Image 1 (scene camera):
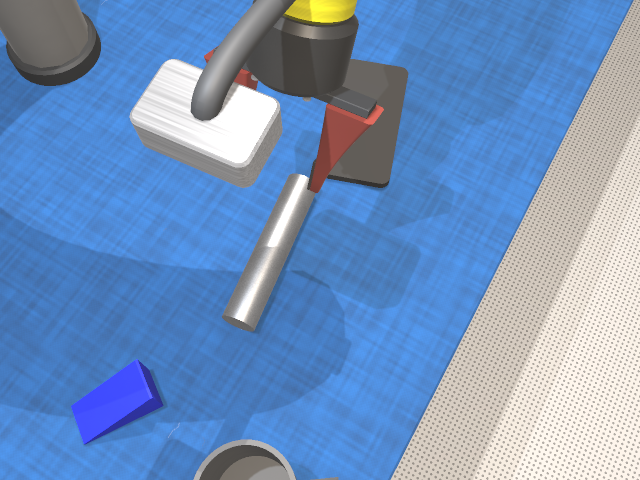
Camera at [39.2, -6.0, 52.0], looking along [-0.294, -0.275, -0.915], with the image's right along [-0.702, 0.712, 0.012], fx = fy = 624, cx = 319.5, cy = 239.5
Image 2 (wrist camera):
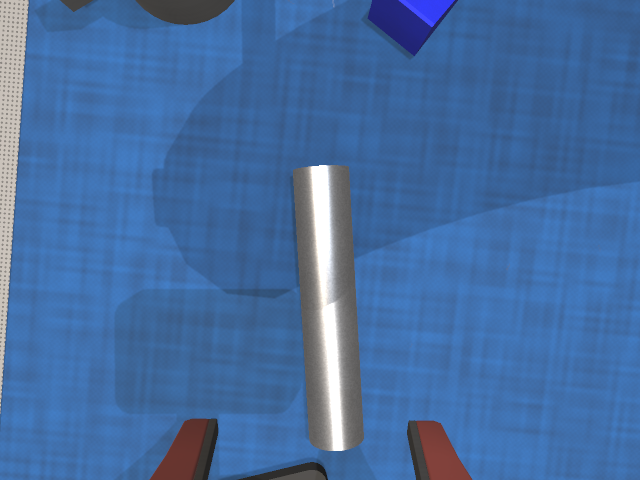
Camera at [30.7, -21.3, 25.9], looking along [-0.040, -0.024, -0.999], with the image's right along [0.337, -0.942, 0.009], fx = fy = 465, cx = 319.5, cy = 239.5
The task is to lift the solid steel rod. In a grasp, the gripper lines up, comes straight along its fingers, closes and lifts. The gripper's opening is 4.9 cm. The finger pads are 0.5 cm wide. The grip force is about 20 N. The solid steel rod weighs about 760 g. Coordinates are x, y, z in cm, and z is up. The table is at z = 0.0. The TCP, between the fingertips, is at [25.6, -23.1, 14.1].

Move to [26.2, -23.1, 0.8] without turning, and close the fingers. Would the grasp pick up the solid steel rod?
Yes

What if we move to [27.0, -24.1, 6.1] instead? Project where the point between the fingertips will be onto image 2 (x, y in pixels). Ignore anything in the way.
[346, 320]

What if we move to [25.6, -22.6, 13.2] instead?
[299, 405]

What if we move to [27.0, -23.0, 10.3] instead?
[326, 338]

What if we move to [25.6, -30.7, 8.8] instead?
[503, 428]

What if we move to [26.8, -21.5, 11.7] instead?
[279, 339]

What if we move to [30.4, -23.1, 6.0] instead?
[351, 237]
